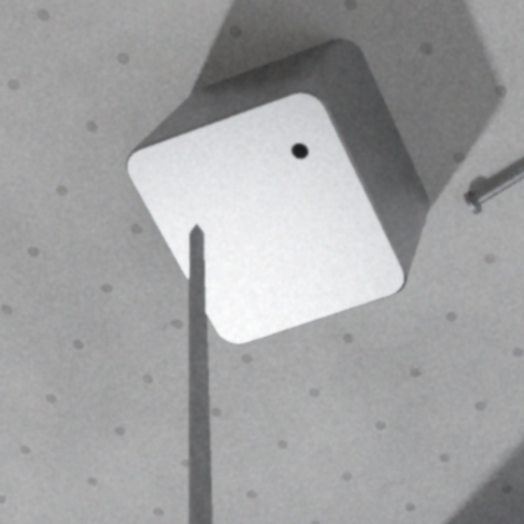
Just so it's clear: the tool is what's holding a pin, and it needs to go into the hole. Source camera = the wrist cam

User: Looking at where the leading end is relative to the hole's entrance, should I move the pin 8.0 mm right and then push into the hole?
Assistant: Not yet. Tilt the pin's rear end 18 degrees left and 4 degrees up in the image, pivoting on its leading end. Then make that move, and push it straight in.

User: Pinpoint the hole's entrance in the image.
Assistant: (300, 151)

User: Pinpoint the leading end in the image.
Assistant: (196, 223)

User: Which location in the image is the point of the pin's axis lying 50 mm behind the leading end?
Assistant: (199, 452)

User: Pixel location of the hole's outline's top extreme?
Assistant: (299, 142)

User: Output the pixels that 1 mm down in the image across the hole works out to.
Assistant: 5.7

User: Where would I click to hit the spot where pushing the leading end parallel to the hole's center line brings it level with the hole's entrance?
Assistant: (251, 151)
